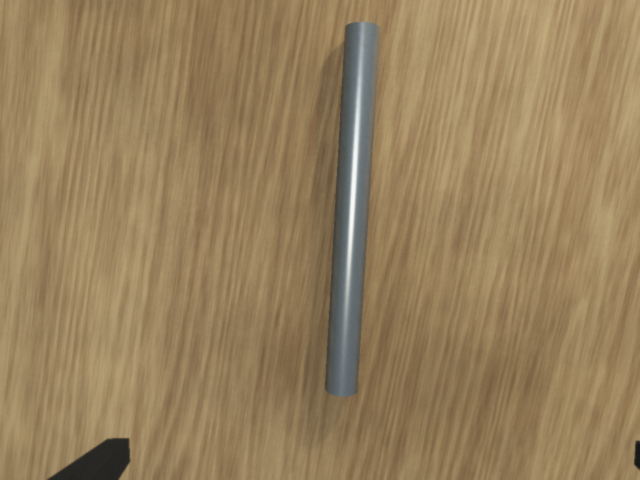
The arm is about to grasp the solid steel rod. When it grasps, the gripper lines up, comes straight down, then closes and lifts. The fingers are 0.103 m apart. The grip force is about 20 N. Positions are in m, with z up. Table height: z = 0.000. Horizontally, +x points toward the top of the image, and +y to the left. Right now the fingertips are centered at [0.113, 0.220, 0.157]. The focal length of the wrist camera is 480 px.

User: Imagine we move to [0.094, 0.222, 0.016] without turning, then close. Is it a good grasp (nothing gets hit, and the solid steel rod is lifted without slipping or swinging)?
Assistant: No
